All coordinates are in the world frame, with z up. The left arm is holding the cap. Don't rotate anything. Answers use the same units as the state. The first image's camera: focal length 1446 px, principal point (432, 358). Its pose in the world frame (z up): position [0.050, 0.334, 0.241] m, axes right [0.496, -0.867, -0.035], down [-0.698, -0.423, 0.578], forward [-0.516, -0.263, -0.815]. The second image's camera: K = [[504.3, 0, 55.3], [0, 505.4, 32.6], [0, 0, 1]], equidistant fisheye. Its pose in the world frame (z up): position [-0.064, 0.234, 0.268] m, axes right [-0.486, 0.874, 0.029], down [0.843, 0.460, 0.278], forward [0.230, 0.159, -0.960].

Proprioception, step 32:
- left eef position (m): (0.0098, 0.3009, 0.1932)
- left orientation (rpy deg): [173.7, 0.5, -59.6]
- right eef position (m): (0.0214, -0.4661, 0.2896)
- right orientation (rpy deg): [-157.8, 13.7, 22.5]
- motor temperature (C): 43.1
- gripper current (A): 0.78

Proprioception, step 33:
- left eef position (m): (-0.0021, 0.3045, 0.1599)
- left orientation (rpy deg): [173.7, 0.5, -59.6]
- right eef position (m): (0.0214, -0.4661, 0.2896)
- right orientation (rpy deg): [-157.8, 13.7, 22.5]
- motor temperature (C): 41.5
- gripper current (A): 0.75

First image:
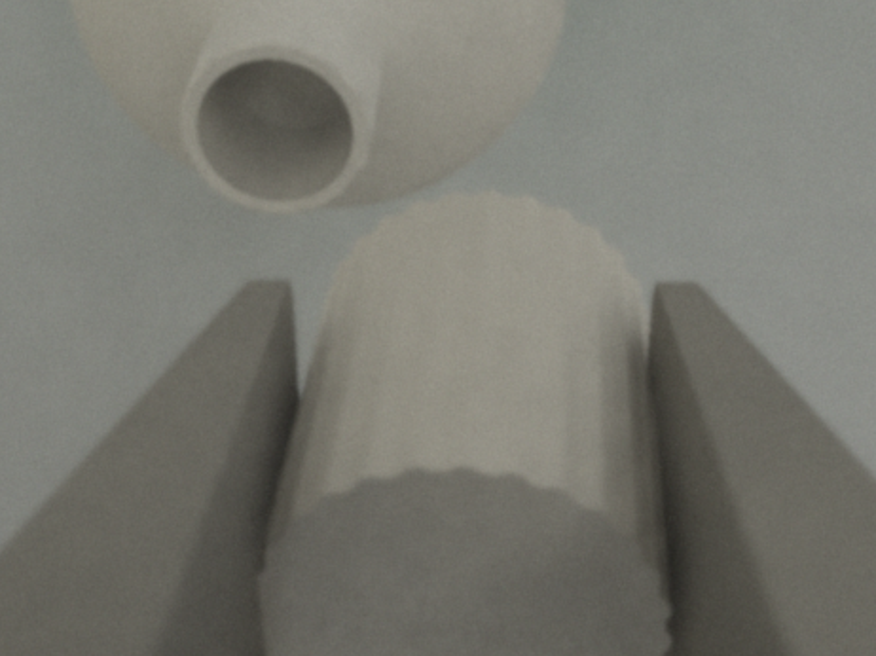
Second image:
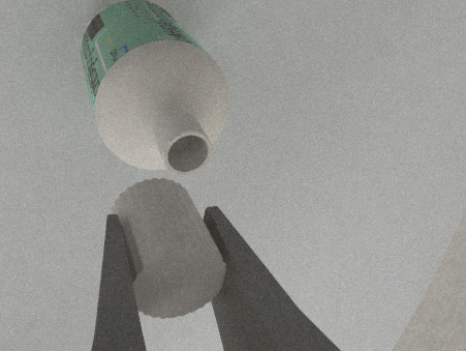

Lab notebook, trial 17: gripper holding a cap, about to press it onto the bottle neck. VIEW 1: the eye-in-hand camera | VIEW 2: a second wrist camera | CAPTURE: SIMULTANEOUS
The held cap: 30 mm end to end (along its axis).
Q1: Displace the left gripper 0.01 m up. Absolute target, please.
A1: (-0.0021, 0.3045, 0.1699)

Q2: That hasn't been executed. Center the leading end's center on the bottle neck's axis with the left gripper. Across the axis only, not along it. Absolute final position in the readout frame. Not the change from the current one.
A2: (-0.0118, 0.3217, 0.1599)
